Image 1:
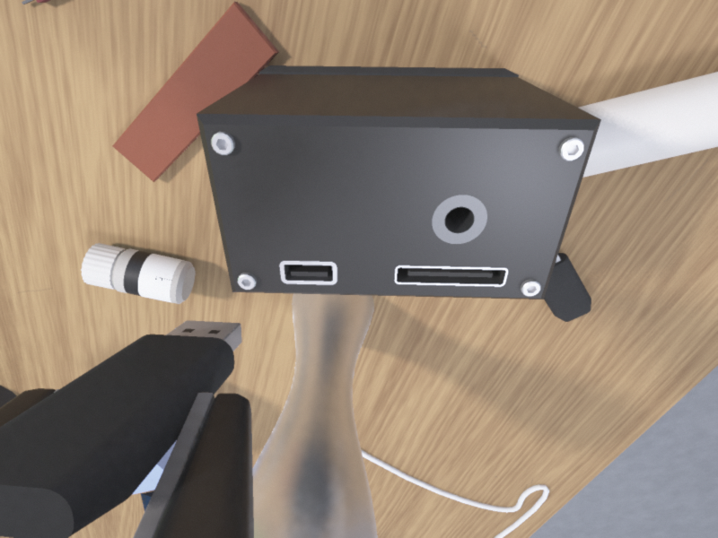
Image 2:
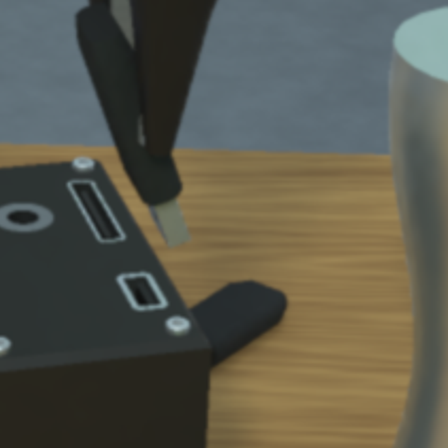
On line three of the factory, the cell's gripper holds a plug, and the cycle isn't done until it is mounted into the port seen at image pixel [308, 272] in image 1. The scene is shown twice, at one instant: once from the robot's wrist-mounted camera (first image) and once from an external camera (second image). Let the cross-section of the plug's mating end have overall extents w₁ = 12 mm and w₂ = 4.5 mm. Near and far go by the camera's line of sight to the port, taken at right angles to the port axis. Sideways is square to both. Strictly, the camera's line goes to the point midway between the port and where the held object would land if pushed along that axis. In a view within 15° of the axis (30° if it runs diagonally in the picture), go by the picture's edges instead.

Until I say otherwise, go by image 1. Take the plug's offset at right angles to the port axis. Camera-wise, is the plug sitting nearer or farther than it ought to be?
farther
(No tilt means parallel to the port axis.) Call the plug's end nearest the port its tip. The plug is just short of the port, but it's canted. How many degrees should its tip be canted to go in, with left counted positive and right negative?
+11°
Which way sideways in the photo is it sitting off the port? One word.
left
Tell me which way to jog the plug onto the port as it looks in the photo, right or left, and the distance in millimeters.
Right, 16 millimeters
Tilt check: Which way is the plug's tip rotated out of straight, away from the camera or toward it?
The tip is rotated 18° away from the camera.
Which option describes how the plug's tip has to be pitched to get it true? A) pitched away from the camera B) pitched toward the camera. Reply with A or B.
B
